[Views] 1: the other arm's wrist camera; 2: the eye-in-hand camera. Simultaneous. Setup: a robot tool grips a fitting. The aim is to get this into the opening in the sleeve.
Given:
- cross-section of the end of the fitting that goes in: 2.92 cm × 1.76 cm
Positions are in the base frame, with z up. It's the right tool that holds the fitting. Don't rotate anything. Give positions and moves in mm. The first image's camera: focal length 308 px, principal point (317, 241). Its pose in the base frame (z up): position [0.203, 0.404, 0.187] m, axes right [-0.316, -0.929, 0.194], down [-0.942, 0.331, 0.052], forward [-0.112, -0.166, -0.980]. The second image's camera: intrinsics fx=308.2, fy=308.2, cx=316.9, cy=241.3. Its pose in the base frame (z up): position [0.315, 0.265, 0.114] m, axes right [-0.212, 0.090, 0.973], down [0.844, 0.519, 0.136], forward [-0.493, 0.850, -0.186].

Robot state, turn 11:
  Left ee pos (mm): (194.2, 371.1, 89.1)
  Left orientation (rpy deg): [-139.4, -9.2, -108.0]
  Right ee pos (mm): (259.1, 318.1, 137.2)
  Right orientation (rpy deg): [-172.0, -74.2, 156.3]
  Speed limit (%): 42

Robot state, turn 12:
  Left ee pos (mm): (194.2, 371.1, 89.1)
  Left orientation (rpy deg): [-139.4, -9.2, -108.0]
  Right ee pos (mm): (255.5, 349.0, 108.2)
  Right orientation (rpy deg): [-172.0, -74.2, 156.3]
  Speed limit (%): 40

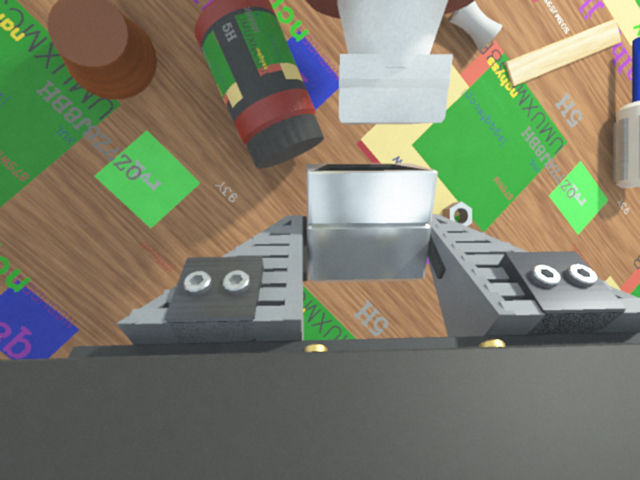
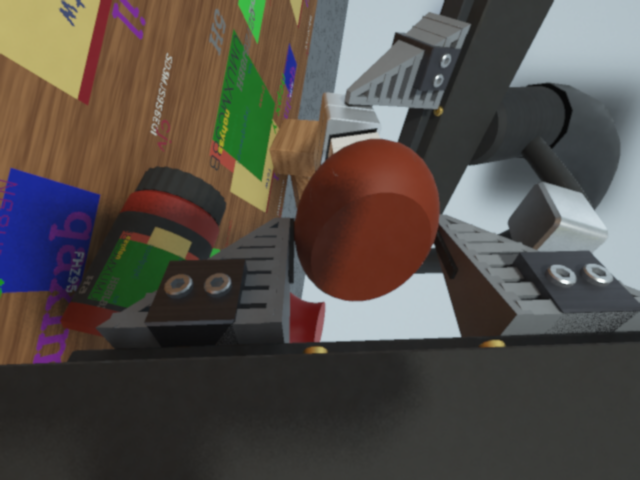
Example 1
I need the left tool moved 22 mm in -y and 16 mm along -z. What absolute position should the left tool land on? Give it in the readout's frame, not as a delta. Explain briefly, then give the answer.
Now at (194.2, 371.1, 89.1)
Move by (0.0, -22.0, -16.0)
x: 194.2 + 0.0 = 194.2
y: 371.1 - 22.0 = 349.1
z: 89.1 - 16.0 = 73.1
Answer: (194.2, 349.1, 73.1)

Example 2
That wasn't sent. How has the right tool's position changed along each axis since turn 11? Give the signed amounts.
(-3.6, 30.9, -29.0)

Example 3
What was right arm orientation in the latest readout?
[-172.0, -74.2, 156.3]
